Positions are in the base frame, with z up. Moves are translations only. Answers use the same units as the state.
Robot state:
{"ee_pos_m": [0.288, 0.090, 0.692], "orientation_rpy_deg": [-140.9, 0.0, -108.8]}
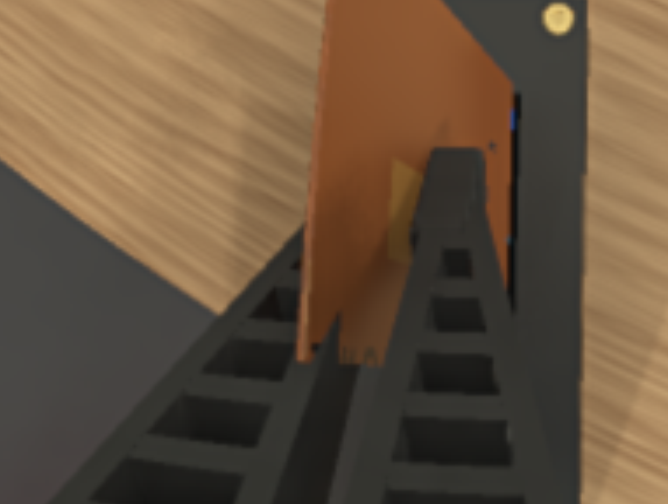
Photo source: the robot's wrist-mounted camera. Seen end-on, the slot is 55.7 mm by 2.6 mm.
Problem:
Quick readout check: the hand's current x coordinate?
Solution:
0.288 m
